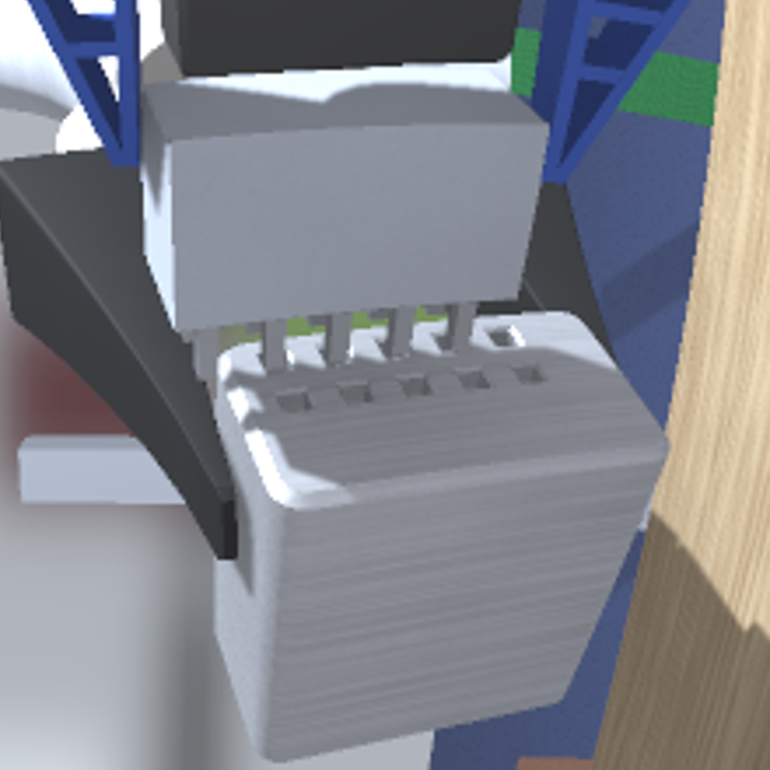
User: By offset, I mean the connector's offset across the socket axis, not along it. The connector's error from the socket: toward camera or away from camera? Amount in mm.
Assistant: Toward camera, 3.0 mm.
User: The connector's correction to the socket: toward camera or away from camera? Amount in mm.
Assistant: Away from camera, 3.0 mm.
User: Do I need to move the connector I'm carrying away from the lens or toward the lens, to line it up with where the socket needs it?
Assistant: I need to move it away from the lens.
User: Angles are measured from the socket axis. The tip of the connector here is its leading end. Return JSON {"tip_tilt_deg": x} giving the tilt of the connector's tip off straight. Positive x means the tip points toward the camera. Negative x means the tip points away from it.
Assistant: {"tip_tilt_deg": 1.8}
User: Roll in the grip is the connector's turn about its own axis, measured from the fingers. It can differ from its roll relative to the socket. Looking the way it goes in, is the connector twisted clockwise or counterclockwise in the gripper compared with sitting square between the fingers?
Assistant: It's twisted counterclockwise in the gripper.
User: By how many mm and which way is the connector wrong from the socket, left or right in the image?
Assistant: 10.4 mm left
